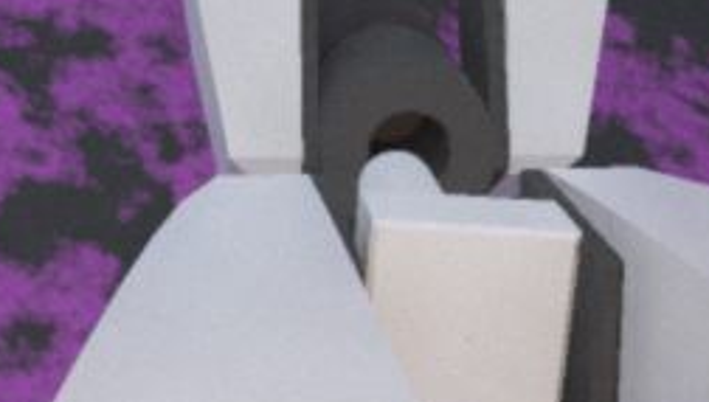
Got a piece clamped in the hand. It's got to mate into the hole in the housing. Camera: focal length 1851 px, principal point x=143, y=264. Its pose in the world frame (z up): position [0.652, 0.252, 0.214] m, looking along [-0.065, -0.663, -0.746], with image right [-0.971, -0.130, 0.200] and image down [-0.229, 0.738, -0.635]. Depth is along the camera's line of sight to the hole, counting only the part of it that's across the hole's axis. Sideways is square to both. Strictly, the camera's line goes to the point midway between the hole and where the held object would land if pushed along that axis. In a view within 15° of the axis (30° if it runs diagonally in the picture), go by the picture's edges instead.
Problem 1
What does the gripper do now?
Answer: Swing the piece's rear end 4° away from the camera, pivoting on its tip. Move the piece 2.7 mm right. Then push it straight in.

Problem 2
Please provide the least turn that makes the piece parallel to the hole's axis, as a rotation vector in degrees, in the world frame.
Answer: [-4, -1, 1]

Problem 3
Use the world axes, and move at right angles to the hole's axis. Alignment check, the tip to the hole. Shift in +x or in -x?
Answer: -x

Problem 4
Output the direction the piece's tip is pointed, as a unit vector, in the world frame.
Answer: [-0.02, -0.83, -0.56]

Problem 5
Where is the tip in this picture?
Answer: x=395, y=188

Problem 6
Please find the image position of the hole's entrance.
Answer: x=409, y=153

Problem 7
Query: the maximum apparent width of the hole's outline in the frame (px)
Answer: 82

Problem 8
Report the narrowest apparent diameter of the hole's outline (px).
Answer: 77

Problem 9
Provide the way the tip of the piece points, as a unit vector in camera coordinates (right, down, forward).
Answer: [0.02, -0.26, 0.97]

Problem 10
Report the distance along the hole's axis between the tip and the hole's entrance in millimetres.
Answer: 10.5 mm

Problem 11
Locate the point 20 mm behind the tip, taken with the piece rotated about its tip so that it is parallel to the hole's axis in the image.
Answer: x=421, y=253

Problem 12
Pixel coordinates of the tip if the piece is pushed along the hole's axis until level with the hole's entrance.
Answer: x=383, y=159
